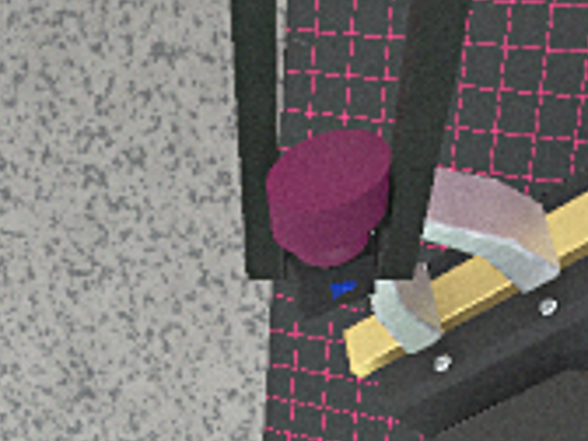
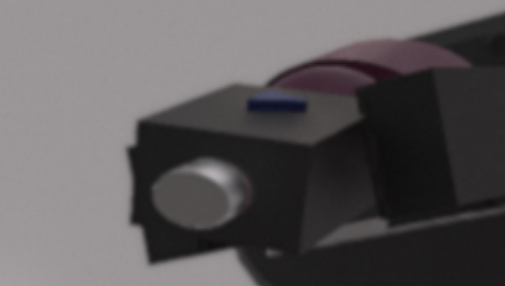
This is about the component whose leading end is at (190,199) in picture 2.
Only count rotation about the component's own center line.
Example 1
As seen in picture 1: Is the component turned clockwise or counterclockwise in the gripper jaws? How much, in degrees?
21° counterclockwise
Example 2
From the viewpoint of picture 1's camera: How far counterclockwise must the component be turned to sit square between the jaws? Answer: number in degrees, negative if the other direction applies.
-21
